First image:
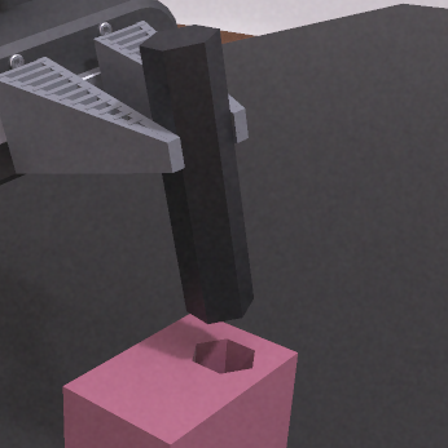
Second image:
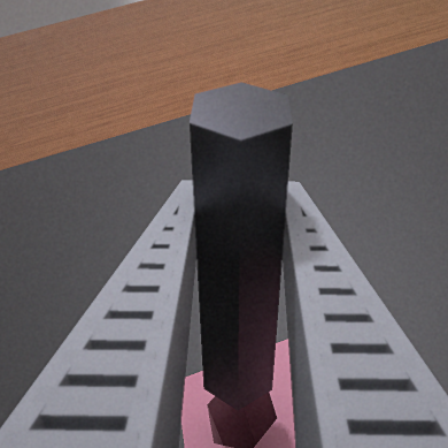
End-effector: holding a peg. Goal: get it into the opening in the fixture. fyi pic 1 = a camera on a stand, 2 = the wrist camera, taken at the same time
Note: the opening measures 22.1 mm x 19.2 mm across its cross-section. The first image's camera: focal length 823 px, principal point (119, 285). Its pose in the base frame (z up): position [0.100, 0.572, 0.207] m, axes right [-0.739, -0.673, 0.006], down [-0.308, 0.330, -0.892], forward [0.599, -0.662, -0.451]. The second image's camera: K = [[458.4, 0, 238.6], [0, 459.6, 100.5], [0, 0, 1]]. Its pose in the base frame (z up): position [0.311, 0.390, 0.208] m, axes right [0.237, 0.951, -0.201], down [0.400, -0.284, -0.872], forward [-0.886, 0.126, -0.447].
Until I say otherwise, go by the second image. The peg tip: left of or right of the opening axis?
right
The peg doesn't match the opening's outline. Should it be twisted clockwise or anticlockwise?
anticlockwise
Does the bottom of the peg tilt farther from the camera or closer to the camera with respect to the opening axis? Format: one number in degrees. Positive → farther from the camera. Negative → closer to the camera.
+6
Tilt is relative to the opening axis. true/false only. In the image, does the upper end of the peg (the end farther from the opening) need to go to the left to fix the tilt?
true
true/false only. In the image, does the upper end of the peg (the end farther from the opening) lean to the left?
false
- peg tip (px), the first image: (220, 304)
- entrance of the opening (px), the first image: (223, 355)
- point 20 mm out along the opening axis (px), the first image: (227, 300)
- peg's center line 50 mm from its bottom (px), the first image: (197, 157)
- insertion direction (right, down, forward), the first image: [-0.01, 0.89, 0.45]
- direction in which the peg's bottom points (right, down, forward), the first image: [0.19, 0.84, 0.51]
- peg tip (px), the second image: (238, 369)
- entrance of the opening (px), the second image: (241, 411)
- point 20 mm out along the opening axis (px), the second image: (226, 370)
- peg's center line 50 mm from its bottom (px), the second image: (239, 238)
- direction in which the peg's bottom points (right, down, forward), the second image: [-0.01, 0.87, 0.49]
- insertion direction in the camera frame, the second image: [0.20, 0.87, 0.45]
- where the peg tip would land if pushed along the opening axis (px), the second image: (251, 409)
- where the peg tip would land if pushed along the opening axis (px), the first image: (216, 358)
